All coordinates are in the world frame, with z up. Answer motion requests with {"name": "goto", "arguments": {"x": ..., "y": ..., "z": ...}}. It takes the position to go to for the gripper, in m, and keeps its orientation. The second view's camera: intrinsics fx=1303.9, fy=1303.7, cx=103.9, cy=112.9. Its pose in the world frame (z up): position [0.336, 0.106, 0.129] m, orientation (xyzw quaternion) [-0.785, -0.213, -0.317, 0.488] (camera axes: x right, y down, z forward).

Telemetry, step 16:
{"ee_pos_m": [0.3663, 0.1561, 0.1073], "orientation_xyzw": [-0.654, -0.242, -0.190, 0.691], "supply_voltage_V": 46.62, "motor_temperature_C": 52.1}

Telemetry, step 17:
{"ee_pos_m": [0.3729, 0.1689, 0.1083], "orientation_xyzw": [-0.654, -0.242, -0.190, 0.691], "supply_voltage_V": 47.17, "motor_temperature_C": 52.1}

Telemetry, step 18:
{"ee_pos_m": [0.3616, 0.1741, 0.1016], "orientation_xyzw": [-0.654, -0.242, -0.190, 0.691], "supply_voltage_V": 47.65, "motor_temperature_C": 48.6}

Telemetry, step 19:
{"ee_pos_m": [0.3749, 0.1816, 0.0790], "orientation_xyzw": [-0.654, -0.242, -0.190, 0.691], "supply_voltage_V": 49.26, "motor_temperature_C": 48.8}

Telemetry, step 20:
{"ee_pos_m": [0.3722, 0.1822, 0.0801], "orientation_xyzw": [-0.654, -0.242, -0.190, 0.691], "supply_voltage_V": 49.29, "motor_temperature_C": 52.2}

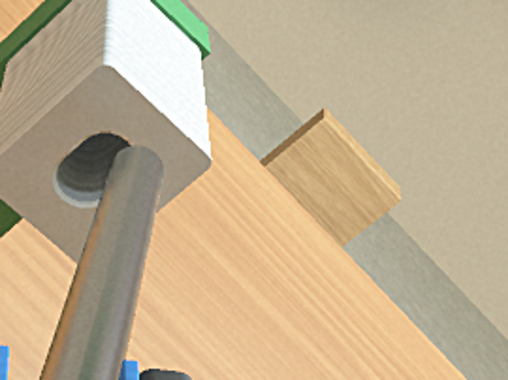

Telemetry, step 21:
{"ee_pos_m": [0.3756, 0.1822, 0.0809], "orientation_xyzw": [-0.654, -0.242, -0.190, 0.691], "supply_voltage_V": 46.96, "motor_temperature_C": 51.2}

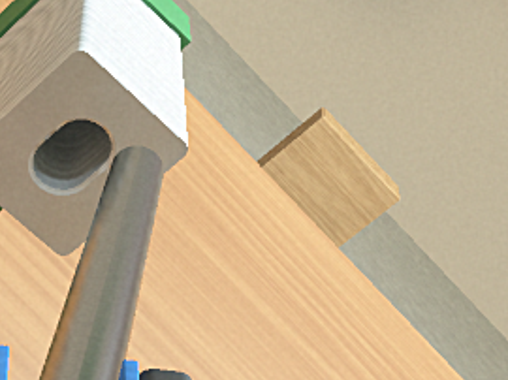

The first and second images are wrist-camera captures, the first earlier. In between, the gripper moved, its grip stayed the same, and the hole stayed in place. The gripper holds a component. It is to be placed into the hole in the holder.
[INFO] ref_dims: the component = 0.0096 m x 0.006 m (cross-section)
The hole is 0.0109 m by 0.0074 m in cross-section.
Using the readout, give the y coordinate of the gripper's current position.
0.1822
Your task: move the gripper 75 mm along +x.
{"name": "goto", "arguments": {"x": 0.4506, "y": 0.1822, "z": 0.0809}}
